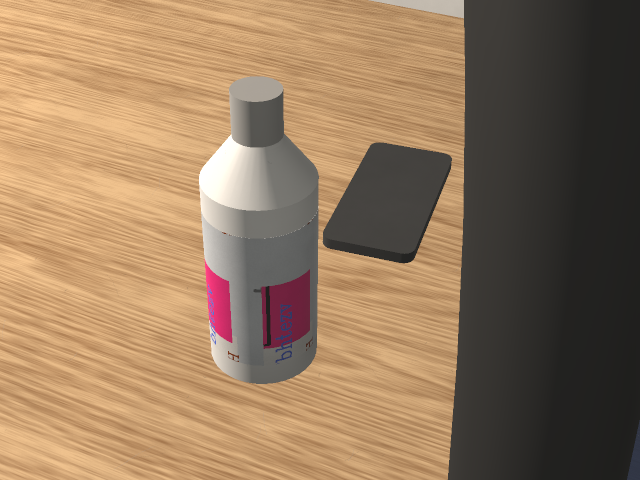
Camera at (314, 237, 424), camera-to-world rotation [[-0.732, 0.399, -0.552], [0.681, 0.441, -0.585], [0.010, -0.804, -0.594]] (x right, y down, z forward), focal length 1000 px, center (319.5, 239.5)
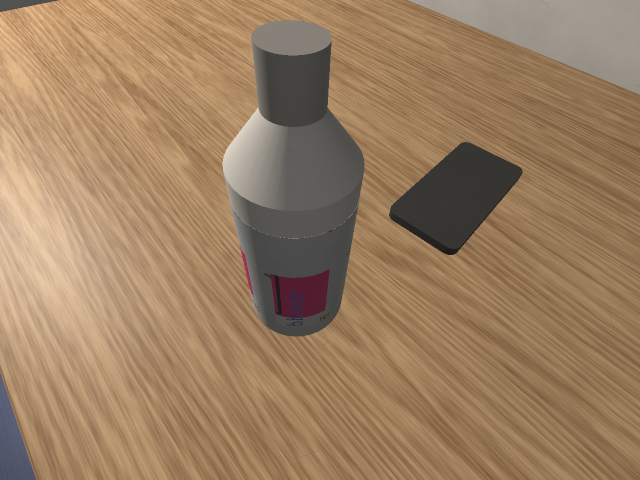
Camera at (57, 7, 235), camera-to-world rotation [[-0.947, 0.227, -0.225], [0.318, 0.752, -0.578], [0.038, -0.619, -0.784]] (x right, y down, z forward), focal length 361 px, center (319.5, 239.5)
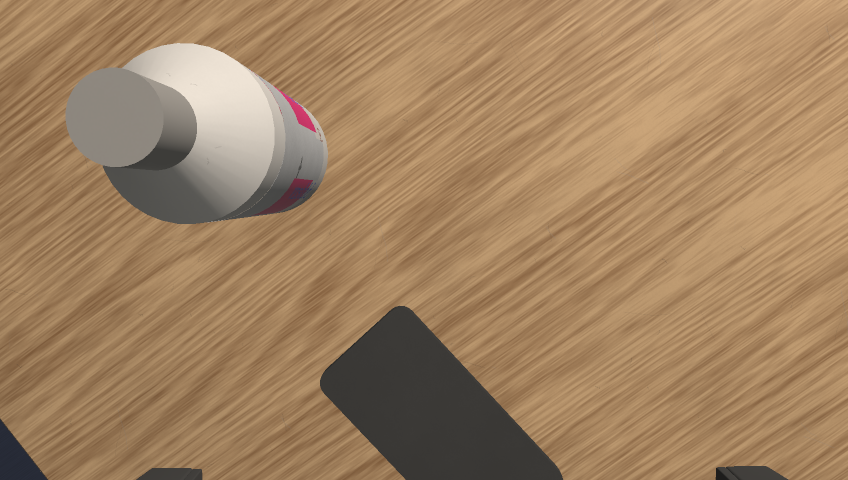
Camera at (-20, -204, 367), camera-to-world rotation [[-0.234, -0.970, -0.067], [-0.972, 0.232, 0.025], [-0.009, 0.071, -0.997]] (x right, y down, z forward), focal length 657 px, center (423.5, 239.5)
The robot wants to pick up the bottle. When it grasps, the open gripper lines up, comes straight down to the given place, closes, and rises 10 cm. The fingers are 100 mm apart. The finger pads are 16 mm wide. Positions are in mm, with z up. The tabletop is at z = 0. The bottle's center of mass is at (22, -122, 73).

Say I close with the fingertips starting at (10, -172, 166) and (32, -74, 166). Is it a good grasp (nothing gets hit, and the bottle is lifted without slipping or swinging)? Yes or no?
Yes
